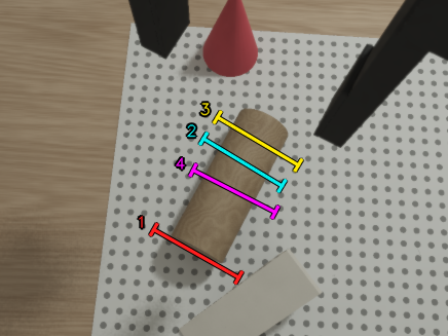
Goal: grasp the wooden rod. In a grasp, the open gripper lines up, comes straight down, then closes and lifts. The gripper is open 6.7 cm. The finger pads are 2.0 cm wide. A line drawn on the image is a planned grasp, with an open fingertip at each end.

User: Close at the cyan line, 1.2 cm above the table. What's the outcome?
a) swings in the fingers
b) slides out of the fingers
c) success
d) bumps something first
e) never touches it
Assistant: c
